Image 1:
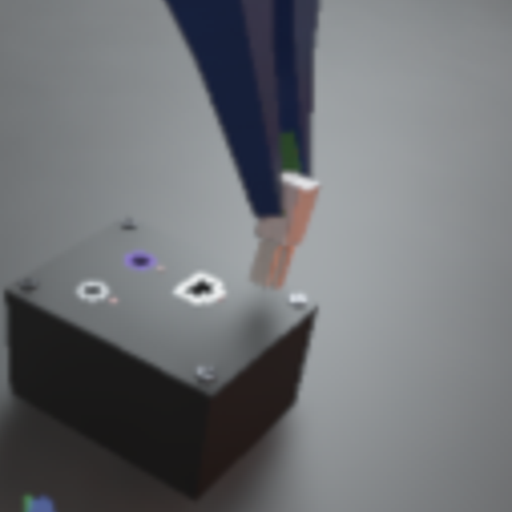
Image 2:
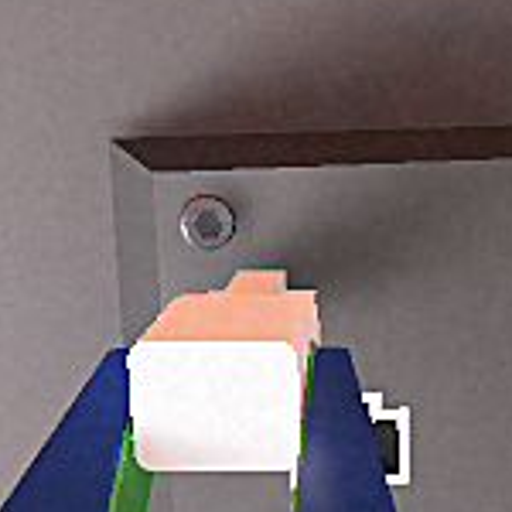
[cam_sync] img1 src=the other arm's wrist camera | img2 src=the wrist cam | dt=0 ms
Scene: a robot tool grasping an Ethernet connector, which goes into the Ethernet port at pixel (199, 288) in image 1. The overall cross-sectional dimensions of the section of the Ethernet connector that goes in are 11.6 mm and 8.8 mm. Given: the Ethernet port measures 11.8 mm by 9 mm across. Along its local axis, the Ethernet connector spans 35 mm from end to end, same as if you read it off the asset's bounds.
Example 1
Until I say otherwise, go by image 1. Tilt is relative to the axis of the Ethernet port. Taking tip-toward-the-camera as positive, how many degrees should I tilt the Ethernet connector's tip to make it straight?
-17 degrees
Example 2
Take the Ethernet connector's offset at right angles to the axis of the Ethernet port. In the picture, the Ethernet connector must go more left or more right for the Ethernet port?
More left
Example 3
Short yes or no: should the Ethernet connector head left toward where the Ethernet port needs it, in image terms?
Yes
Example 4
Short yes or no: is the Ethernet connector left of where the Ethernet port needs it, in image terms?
No
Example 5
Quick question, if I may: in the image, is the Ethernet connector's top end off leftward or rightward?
It is off 8° rightward.
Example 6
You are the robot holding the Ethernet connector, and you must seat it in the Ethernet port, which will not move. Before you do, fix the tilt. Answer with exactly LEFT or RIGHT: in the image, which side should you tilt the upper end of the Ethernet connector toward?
LEFT
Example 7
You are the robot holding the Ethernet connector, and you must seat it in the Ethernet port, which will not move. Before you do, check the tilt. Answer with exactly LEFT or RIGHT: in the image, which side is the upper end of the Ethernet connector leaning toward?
RIGHT
